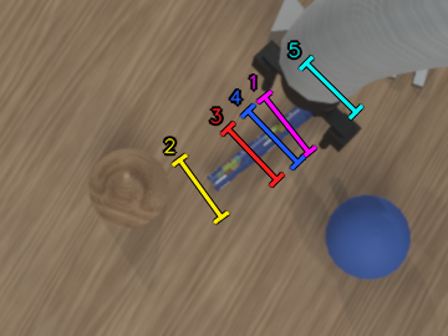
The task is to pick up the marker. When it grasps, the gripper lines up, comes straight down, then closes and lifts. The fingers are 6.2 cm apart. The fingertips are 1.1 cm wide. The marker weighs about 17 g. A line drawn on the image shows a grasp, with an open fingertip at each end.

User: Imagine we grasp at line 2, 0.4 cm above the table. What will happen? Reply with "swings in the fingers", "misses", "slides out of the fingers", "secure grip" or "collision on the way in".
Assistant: misses
